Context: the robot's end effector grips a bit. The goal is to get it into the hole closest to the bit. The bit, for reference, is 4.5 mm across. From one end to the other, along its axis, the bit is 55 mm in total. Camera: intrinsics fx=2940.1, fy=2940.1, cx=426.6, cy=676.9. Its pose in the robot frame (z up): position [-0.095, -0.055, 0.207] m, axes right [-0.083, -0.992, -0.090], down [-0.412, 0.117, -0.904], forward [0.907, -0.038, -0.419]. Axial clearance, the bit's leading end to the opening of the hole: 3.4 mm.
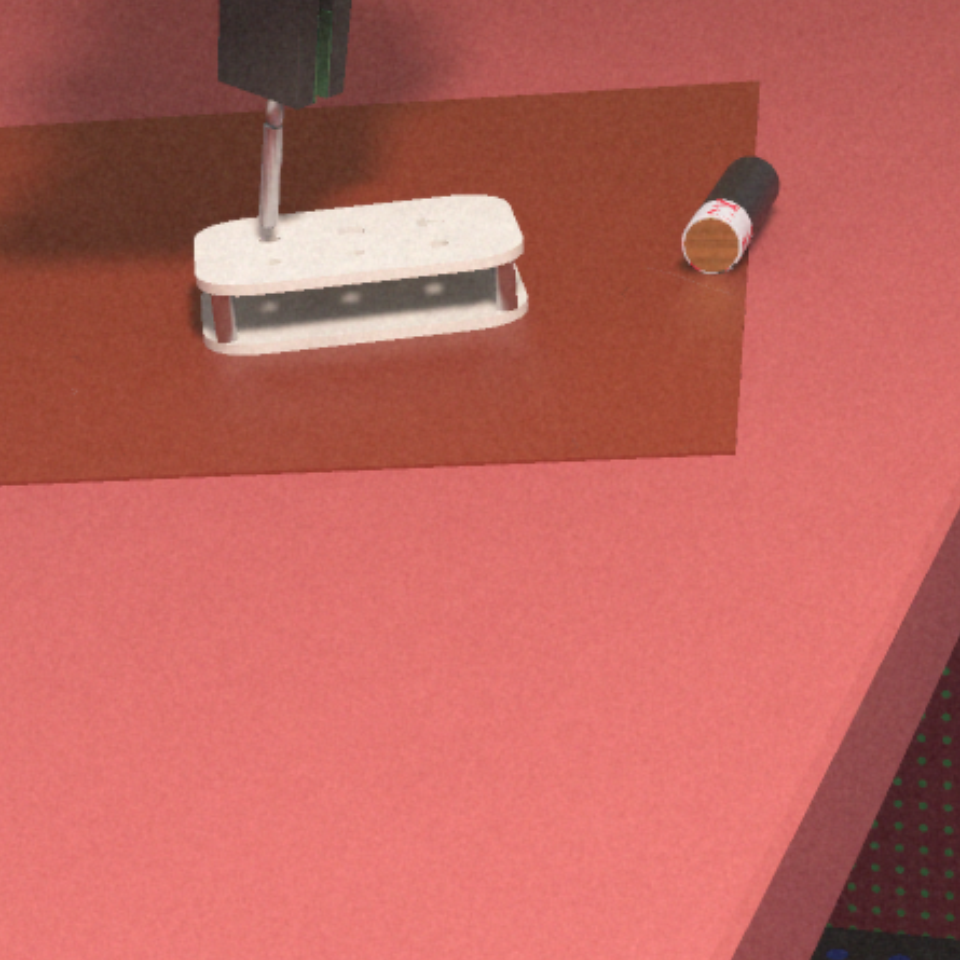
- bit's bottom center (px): (268, 225)
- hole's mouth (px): (269, 239)
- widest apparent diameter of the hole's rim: 22 px
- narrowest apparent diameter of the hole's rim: 6 px
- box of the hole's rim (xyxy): [258, 235, 280, 242]
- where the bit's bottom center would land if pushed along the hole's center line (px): (269, 239)
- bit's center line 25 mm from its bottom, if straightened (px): (255, 118)
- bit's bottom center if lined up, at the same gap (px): (268, 225)

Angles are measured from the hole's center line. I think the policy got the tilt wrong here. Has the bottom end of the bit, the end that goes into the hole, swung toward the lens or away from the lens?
away

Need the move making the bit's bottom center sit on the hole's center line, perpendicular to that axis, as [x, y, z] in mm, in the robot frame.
[0.0, 0.0, 0.0]

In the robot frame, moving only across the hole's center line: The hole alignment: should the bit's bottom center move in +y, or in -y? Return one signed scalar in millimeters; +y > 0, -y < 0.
0.0
